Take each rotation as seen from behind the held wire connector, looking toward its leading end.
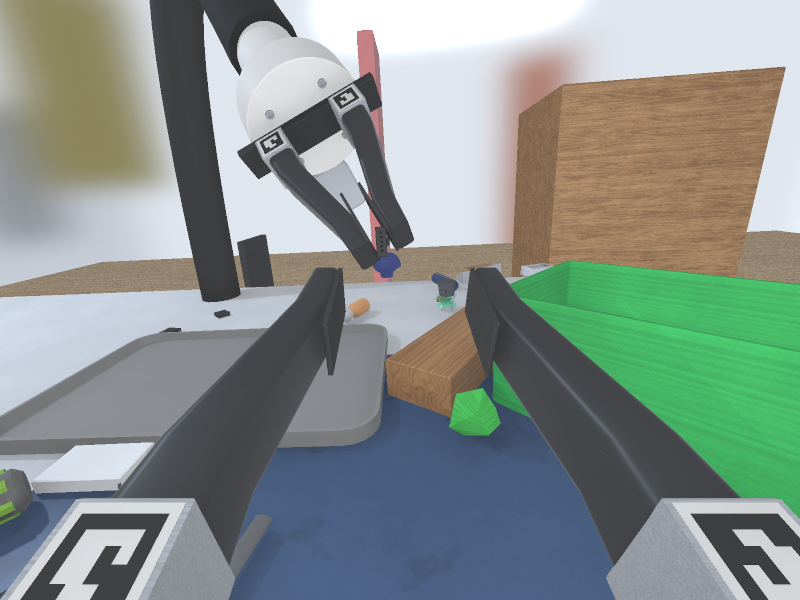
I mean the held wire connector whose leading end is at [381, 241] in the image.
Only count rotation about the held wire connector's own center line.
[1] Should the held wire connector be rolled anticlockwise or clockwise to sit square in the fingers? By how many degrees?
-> 26.5° clockwise

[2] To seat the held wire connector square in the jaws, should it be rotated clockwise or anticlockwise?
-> clockwise
